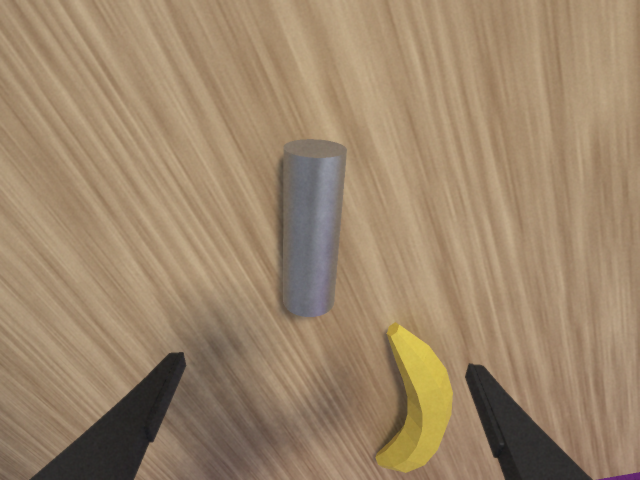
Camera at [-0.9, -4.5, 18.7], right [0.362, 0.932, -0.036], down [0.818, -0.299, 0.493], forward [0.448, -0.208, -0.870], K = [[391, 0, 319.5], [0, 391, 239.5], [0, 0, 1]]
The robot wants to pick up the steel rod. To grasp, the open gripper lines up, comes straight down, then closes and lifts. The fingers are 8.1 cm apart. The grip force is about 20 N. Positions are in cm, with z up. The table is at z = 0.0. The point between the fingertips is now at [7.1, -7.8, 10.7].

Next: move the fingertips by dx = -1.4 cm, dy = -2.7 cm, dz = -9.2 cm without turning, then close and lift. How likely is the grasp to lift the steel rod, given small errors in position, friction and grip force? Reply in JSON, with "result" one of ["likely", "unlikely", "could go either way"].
{"result": "likely"}

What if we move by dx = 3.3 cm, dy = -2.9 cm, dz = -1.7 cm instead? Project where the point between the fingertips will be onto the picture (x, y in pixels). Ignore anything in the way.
[285, 407]

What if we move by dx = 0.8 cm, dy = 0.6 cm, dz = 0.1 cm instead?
[352, 380]
